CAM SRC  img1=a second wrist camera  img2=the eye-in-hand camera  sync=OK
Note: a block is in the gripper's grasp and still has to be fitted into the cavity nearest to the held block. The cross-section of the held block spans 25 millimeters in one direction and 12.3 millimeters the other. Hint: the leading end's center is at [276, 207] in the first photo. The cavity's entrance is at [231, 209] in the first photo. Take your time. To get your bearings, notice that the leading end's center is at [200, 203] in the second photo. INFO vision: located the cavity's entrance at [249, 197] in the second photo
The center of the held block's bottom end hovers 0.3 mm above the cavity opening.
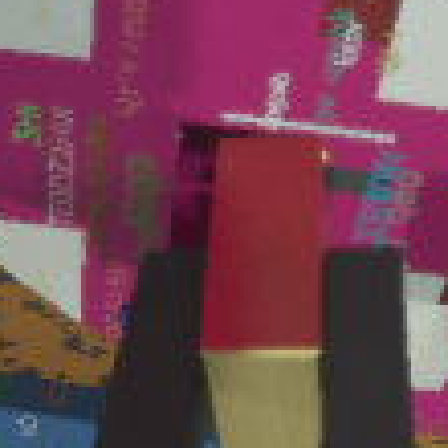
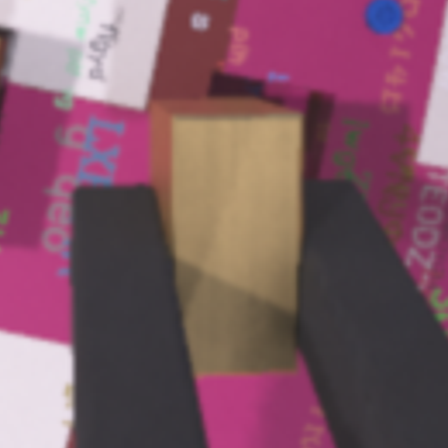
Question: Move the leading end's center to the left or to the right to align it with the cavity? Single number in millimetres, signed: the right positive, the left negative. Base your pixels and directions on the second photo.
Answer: 6
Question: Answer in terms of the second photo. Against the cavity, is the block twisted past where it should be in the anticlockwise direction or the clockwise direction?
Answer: anticlockwise
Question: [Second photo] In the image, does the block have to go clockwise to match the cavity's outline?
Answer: Yes.
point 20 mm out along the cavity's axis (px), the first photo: [220, 329]
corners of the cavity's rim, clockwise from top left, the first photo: [182, 121], [307, 138], [274, 285], [165, 272]
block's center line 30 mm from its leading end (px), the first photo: [269, 396]
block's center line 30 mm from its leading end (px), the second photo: [232, 242]
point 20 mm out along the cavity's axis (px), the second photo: [278, 218]
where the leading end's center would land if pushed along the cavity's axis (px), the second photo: [200, 203]
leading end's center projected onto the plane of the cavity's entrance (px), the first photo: [276, 205]
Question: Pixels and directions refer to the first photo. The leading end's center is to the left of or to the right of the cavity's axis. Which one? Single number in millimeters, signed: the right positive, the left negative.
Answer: 6
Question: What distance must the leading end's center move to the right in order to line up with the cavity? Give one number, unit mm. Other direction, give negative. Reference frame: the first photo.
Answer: -6
